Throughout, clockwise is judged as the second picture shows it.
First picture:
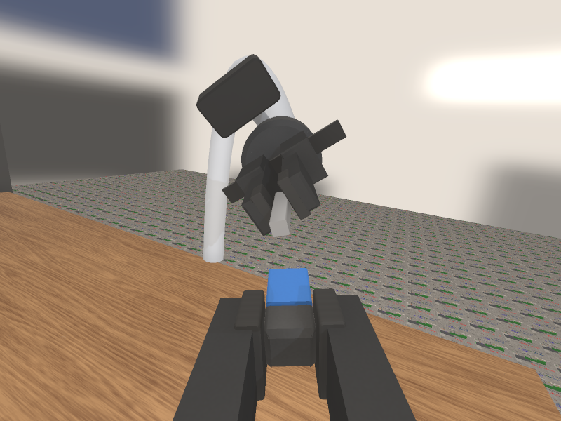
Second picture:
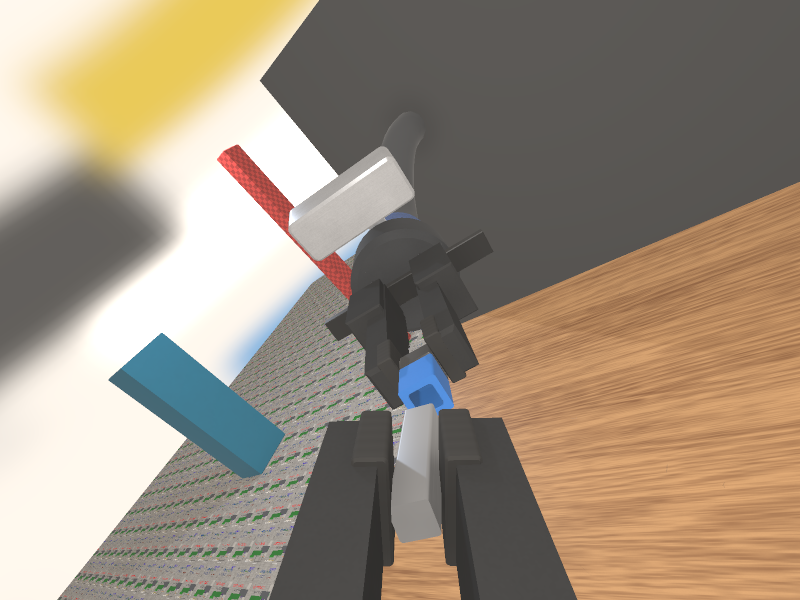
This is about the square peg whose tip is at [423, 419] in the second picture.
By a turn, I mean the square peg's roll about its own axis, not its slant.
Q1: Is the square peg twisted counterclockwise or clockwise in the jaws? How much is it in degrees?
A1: 17.7° counterclockwise
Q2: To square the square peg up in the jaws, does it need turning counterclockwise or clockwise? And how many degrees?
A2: 17.7° clockwise
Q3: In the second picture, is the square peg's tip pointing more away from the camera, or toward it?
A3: away
